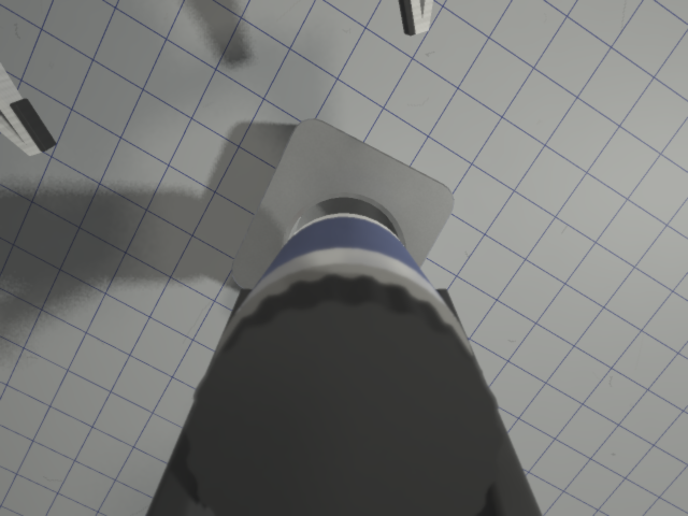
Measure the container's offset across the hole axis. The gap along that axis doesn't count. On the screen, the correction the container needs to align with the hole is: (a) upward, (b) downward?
(b) downward

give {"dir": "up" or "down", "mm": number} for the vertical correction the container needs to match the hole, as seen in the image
{"dir": "down", "mm": 1}

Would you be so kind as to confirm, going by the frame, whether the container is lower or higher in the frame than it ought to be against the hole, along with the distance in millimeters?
Higher, 1 mm
